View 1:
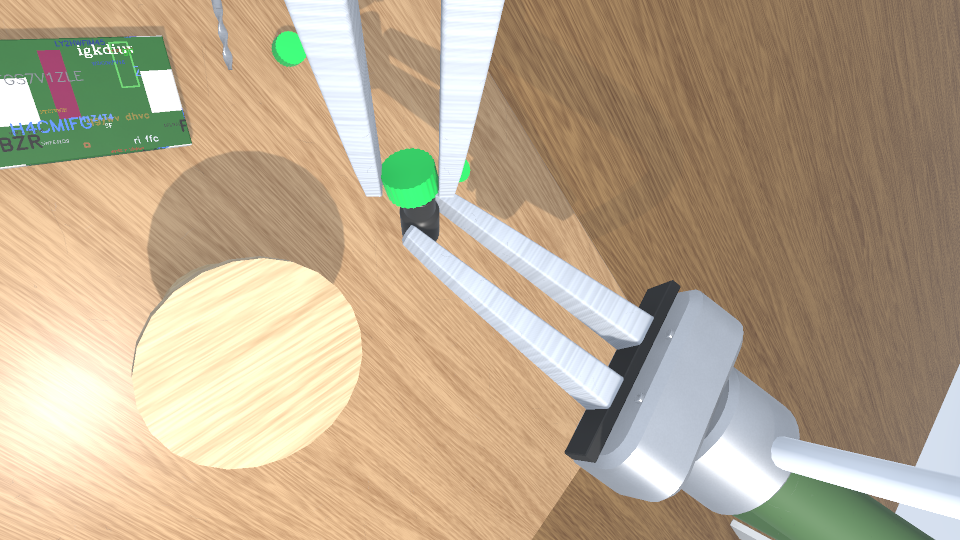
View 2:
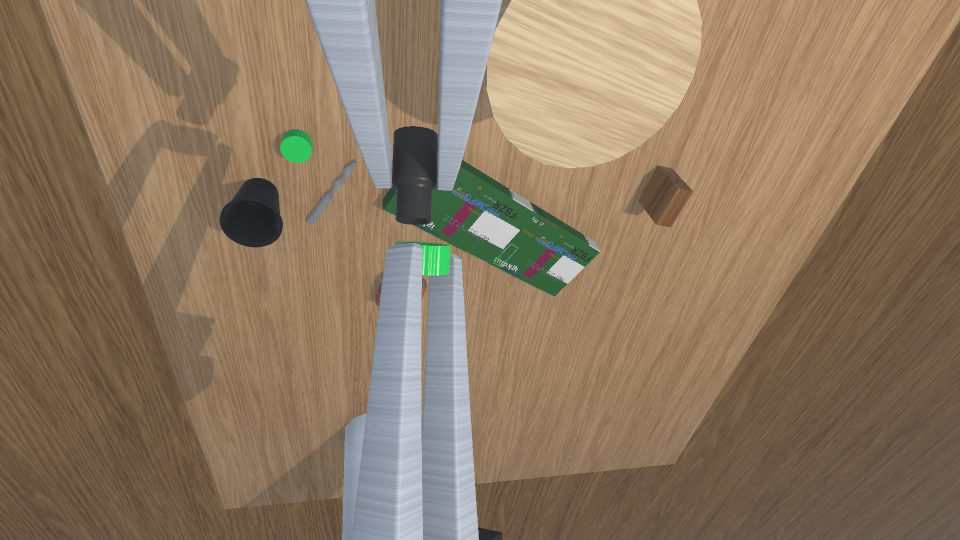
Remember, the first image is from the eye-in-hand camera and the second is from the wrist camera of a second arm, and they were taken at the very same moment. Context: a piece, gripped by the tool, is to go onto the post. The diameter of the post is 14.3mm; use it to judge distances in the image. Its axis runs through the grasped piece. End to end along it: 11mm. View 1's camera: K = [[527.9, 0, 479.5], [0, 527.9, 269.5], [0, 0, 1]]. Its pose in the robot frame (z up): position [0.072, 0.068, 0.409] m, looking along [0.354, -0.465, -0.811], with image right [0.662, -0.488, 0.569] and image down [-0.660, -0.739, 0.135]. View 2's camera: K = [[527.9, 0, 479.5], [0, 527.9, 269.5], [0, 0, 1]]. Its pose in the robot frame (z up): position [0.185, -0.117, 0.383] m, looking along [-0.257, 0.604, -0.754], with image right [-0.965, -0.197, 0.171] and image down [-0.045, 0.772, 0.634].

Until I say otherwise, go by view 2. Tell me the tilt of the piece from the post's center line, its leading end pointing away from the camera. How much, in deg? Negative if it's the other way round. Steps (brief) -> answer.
If it were straight, the piece would be seen about 79° from end-on
It's seen about 94° from end-on
Its rear end leans 94 - 79 = 15° away from the camera, so its leading end points toward the camera
Final answer: -15
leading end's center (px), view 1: x=413, y=187
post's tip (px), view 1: x=418, y=192
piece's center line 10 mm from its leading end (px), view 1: x=407, y=170
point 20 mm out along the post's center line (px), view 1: x=417, y=164
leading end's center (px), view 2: x=423, y=243
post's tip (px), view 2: x=413, y=221
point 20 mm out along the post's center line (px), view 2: x=412, y=270
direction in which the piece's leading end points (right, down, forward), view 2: [0.07, -0.99, -0.11]
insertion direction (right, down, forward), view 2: [0.01, -0.99, 0.14]
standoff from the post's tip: 9.1 mm
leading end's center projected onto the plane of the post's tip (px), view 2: x=423, y=221
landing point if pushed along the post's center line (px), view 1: x=414, y=199
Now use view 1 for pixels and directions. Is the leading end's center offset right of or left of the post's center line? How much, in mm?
left, 2.1 mm
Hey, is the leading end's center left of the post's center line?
yes
